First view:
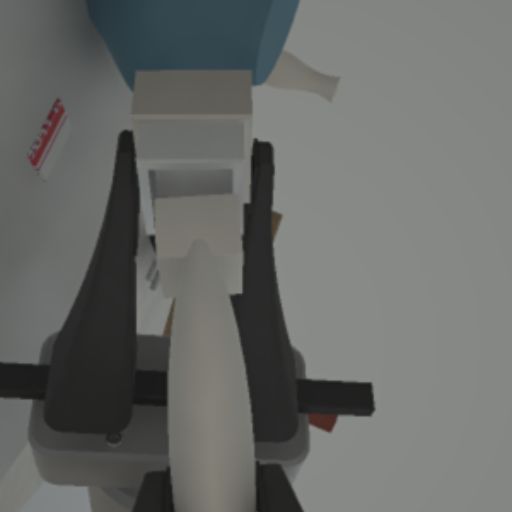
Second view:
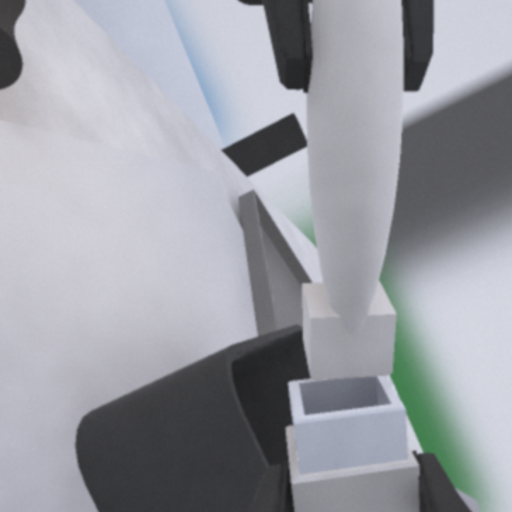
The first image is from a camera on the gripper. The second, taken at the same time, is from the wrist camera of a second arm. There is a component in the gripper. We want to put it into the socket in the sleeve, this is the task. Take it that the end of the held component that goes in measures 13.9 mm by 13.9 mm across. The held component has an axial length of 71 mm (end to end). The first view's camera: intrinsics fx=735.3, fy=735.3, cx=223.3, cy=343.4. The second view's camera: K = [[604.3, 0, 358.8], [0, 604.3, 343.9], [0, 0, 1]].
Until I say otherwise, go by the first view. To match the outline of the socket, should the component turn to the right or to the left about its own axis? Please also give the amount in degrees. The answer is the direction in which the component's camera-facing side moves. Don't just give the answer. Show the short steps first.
Across its tip, its midline runs from (160, 220) to (235, 215)
Matched to the socket, that would run from (160, 219) to (235, 215)
So it's rolled about 1° to the left
=> 1 degree right
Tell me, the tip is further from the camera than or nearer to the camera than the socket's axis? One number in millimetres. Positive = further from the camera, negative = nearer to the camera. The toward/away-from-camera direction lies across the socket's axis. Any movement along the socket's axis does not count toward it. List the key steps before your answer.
The first view: tip at (197, 217), socket at (192, 200)
The second view: tip at (345, 358), socket at (342, 393)
Let g be the gap along the axis, d the offset away from the first view's camera, and s the offset to the right in the first view
s ≈ 1.1 mm
In the first view it looks 2.9 mm out along the axis: 0.7 g + 0.72 d = 2.9
In the second view it looks 6.1 mm out along the axis: 0.92 g - 0.39 d + 0.01 s = 6.1
Solving: g = 5.9 mm, d = -1.7 mm
=> -1.7
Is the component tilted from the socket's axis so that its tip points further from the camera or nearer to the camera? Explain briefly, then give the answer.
If it were straight, the component would be seen about 45° from end-on
It's seen about 57° from end-on
Its rear end leans 57 - 45 = 12° further from the camera, so its tip points nearer to the camera
=> nearer
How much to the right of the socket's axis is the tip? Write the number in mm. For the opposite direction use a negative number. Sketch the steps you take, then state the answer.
Tip at (197, 217), socket at (192, 200)
Gap along the axis ≈ 5.9 mm
Pushed straight in, it lands at (198, 194)
Its miss has a component of 6.0 px to the right
Scale that way ≈ 5.54 px/mm
Offset = 6.0 / 5.54 = 1.1 mm
=> 1.1
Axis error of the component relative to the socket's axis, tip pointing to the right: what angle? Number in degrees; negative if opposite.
-5
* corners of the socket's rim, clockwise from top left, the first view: (147, 169), (233, 169), (233, 229), (154, 229)
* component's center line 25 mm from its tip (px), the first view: (205, 348)
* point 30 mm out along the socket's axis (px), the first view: (186, 335)
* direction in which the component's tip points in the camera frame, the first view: [-0.07, -0.91, 0.40]
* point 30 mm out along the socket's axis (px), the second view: (328, 223)
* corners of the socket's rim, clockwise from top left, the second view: (298, 383), (375, 373), (391, 404), (304, 415)
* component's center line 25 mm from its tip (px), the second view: (349, 222)
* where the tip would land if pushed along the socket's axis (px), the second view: (348, 388)
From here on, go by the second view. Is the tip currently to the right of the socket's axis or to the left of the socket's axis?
right
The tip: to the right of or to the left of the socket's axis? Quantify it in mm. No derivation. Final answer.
1.0 mm right
